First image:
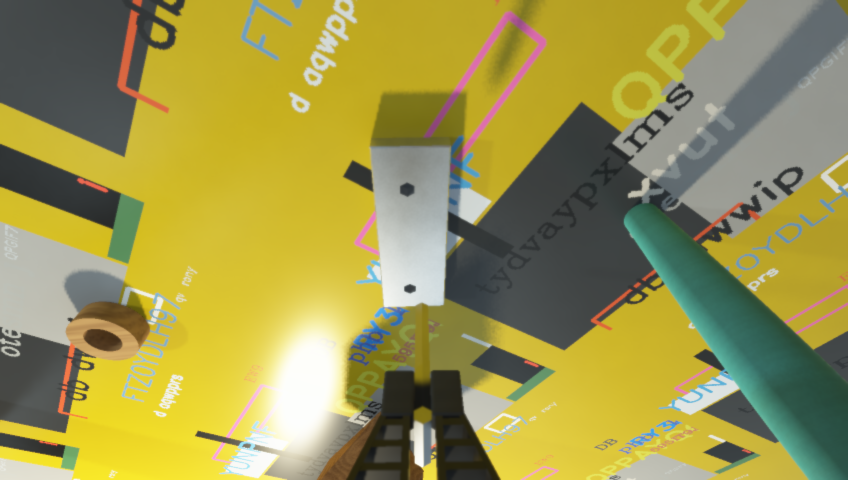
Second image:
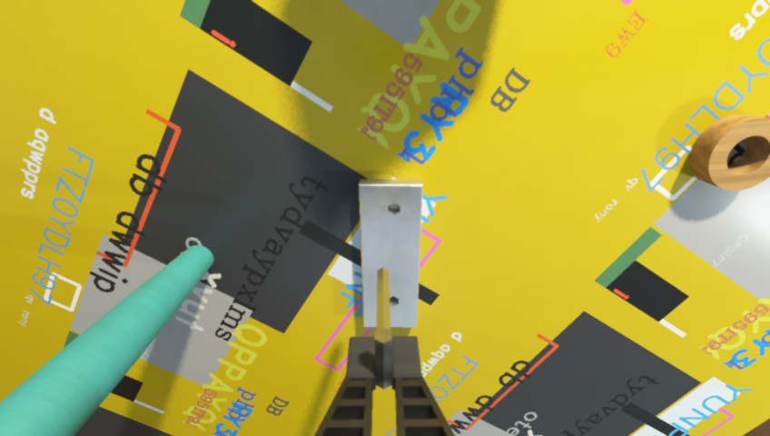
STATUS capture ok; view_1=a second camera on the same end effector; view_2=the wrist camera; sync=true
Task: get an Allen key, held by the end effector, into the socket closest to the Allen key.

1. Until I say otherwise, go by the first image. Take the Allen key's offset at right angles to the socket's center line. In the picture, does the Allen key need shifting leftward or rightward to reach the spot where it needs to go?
It needs shifting leftward.
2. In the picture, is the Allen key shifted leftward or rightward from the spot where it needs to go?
It's shifted rightward.
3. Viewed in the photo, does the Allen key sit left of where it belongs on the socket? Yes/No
No
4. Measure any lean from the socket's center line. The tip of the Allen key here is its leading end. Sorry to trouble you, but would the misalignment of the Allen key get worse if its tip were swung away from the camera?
Yes
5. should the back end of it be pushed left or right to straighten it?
right
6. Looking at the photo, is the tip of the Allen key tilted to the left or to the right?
To the right.
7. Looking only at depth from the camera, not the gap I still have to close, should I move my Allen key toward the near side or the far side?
Toward the far side.
